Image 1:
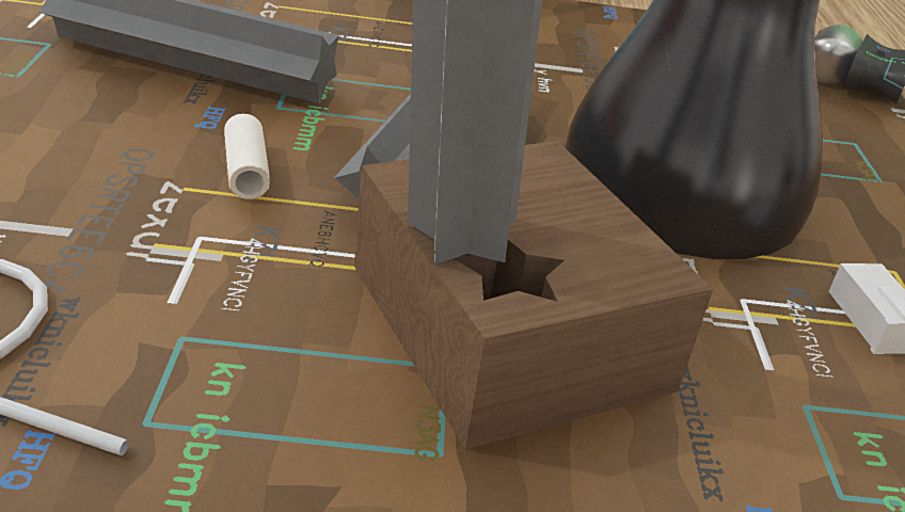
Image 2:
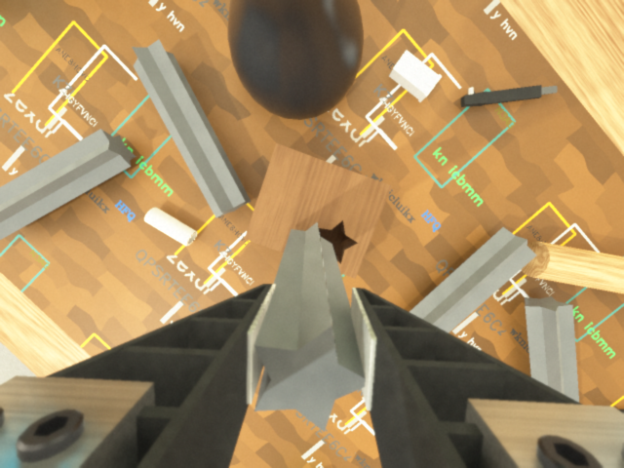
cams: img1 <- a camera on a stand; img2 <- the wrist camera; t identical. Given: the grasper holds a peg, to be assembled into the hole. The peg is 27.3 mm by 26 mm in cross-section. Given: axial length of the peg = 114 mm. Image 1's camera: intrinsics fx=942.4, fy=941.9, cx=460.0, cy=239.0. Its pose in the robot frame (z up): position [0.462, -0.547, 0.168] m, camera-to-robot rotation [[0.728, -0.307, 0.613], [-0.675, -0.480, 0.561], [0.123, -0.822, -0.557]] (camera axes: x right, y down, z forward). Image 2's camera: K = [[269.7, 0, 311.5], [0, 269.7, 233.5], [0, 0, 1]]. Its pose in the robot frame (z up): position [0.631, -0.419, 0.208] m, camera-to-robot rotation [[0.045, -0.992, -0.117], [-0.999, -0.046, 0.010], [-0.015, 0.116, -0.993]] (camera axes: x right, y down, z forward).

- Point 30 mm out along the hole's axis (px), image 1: (532, 160)
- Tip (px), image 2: (309, 242)
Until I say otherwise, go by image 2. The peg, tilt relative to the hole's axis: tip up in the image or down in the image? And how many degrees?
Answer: 7° up
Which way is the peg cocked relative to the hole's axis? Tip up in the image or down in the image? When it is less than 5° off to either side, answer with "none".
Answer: Up
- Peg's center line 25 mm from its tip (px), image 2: (309, 255)
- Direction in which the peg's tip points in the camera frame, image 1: [-0.06, 0.77, 0.64]
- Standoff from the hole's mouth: 2 mm
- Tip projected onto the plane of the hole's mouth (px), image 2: (309, 242)
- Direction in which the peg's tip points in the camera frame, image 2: [-0.01, -0.23, 0.97]
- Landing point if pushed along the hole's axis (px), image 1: (463, 238)
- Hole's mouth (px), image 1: (511, 269)
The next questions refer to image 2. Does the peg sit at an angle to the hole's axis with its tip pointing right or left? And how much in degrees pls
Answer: 1° left
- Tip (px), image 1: (464, 232)
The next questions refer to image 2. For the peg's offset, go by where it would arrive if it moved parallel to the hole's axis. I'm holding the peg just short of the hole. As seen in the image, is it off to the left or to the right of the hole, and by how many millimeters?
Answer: To the left, 16 mm
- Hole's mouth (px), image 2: (334, 242)
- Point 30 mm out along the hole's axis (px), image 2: (338, 250)
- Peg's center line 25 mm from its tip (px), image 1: (470, 148)
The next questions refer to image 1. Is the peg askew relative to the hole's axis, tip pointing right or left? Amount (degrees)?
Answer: 3° right
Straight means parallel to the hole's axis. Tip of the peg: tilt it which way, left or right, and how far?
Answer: 3° to the left
